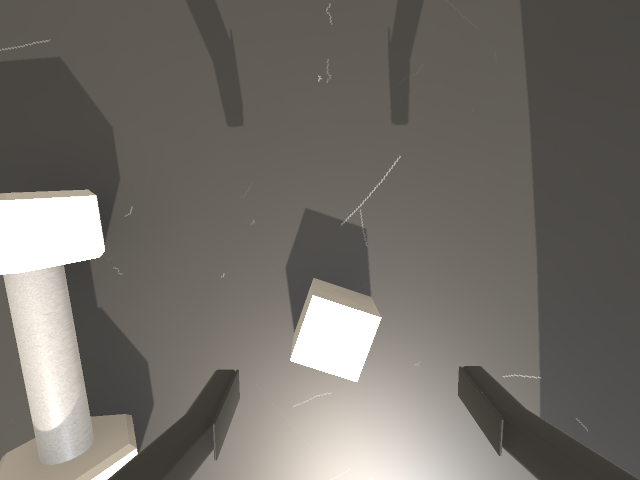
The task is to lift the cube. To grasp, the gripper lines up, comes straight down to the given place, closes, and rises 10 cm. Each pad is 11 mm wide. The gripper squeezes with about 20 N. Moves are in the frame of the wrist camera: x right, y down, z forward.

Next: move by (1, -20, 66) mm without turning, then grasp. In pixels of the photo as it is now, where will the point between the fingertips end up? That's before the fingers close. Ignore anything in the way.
(340, 296)

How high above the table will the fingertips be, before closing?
23 mm

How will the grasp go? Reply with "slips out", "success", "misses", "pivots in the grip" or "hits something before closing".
slips out
